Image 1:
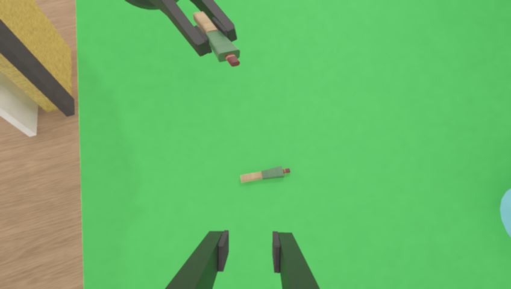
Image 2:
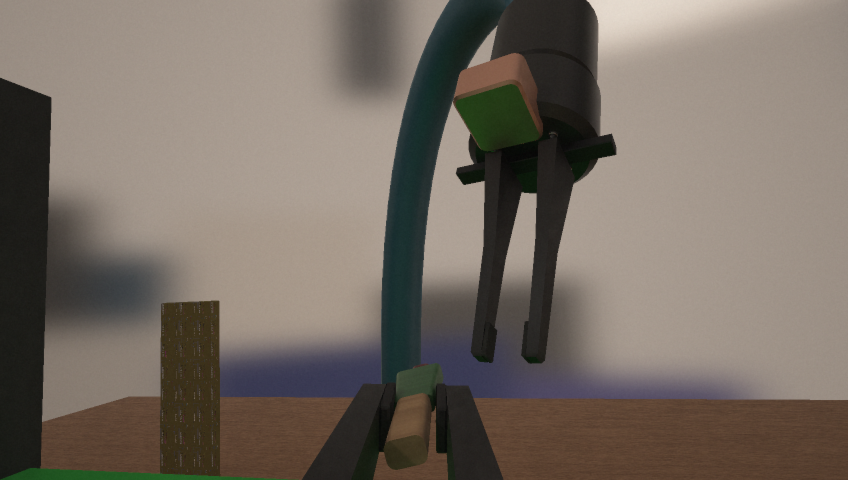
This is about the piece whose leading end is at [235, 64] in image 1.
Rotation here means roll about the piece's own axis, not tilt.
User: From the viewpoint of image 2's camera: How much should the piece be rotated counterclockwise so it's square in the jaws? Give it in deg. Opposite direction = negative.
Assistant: -15

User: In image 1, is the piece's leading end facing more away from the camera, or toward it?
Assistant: toward
